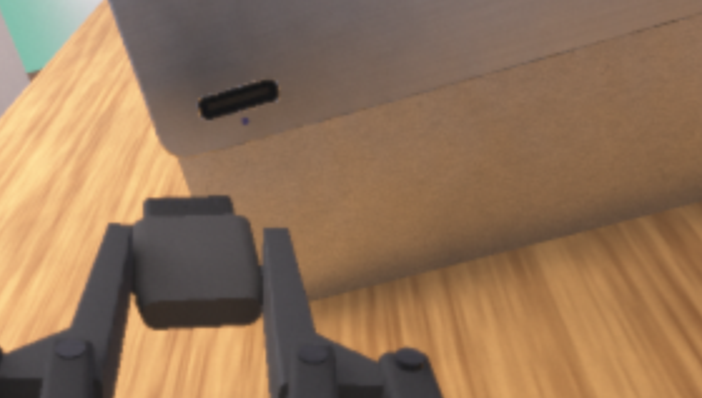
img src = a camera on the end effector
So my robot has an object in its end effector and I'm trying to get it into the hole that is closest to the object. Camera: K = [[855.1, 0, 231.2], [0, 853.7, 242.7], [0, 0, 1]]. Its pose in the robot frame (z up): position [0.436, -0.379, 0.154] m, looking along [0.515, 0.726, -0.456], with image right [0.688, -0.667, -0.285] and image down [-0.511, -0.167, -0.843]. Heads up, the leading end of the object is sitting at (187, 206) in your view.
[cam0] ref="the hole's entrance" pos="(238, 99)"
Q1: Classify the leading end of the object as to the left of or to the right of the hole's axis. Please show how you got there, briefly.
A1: Leading end at (187, 206), hole at (238, 99)
Gap along the axis ≈ 33.9 mm
Pushed straight in, it lands at (191, 150)
Its miss has a component of 46.3 px to the left
Scale that way ≈ 3.87 px/mm
Offset = 46.3 / 3.87 = 12.0 mm
Final answer: Left

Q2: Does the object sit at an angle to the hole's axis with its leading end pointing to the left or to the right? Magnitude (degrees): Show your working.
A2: Leading end at (187, 206)
30 mm back along its center line: (199, 291)
If it were straight, that would be at (182, 272)
The difference has a component of 16.4 px to the right
At about 5.05 px/mm, that's 16.4 / 5.05 = 3.2 mm
Its tail end leans asin(3.2 / 30) = 6° that way, so its leading end points to the left
Final answer: Left, 6°

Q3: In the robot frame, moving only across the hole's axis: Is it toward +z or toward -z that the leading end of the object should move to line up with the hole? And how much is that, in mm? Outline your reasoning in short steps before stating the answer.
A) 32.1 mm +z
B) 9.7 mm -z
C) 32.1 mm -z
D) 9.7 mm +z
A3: Move to the right ≈ 12.0 mm, along [0.69, -0.65, -0.30]
Move further from the camera ≈ -14.0 mm, along [-0.22, 0.21, -0.95]
z: 12.0 × -0.3 + -14.0 × -0.95 = 9.7 mm
Final answer: D

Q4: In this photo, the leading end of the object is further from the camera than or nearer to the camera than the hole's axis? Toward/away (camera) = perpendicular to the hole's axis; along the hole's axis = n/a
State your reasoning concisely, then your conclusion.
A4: Leading end at (187, 206), hole at (238, 99)
Gap along the axis ≈ 33.9 mm
Pushed straight in, it lands at (191, 150)
Its miss has a component of 51.2 px further from the camera
Scale that way ≈ 3.65 px/mm
Offset = 51.2 / 3.65 = 14.0 mm
Final answer: Further

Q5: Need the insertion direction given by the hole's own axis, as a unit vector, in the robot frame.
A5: [0.69, 0.73, 0.00]

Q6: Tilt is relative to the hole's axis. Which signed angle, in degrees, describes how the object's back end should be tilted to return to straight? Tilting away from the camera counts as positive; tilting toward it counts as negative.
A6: -9°

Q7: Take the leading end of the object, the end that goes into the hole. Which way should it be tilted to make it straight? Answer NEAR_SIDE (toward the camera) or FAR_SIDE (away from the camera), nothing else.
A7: FAR_SIDE

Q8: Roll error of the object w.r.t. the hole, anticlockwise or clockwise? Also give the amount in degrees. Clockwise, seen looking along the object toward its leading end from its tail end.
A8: Clockwise, 19°

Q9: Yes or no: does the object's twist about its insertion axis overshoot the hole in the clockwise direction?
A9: Yes

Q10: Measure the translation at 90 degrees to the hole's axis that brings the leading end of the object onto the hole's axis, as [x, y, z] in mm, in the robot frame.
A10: [11.4, -10.8, 9.7]

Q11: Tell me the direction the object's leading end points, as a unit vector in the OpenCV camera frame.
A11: [-0.12, -0.61, 0.79]
